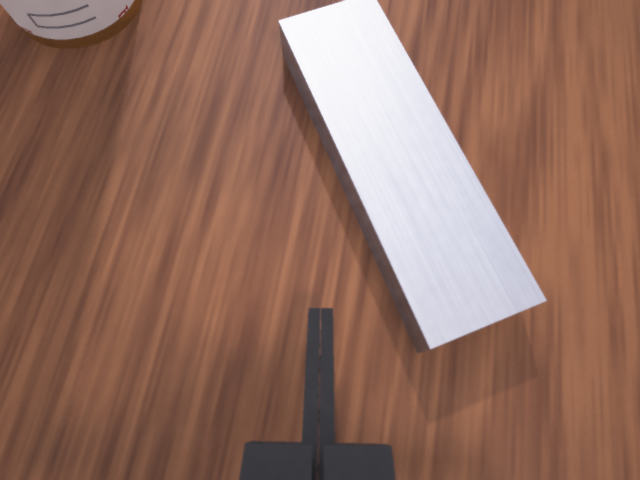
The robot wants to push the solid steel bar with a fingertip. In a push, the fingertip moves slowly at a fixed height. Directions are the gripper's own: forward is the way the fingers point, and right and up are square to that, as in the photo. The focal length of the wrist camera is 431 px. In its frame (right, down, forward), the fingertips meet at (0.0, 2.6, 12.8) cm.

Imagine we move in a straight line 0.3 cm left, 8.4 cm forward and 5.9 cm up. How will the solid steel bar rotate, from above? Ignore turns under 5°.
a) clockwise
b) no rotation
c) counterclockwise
a
